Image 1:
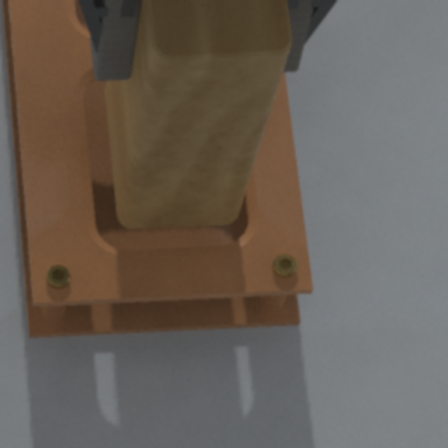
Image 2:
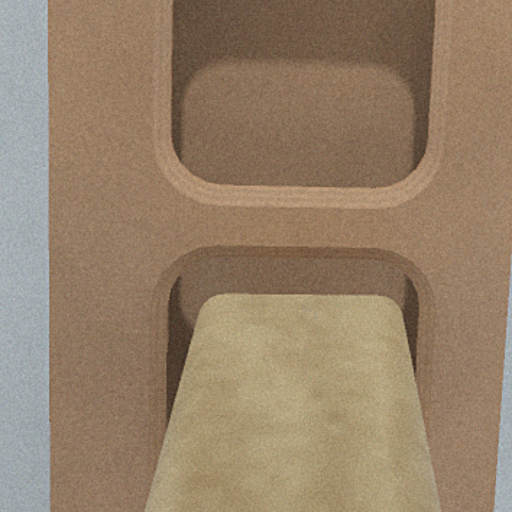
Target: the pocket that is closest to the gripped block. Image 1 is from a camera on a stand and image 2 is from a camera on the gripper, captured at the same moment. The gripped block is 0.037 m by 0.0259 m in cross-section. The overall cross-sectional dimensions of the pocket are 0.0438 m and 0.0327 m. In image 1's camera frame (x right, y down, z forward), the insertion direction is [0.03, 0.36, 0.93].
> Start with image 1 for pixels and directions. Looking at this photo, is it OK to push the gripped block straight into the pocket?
Yes. It's lined up and straight, so guide it straight in.

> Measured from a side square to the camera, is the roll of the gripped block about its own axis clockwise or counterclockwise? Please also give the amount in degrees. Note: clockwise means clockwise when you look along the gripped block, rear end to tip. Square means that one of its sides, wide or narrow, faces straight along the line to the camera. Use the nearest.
Counterclockwise, 17 degrees

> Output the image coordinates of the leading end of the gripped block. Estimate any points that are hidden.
(170, 151)

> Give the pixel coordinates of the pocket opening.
(165, 155)

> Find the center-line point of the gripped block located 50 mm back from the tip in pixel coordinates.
(201, 23)

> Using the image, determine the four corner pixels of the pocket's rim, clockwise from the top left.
(81, 71), (231, 64), (252, 242), (98, 249)

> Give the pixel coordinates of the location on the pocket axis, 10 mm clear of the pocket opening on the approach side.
(171, 132)

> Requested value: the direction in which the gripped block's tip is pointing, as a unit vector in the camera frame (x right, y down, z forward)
[0.02, 0.36, 0.93]

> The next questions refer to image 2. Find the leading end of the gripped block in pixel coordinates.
(297, 427)

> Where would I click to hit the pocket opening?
(290, 420)

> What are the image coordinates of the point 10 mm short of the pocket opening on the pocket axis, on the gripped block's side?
(287, 474)

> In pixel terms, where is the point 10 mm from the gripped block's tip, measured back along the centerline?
(295, 482)

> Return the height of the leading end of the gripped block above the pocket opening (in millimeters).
1.5 mm

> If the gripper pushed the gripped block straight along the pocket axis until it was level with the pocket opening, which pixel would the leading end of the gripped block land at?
(297, 420)

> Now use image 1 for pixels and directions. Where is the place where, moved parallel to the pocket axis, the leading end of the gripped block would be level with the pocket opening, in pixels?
(170, 155)

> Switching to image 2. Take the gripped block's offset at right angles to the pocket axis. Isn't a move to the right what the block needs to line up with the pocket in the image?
No

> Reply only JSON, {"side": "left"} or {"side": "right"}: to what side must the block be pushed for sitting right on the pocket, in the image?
{"side": "left"}
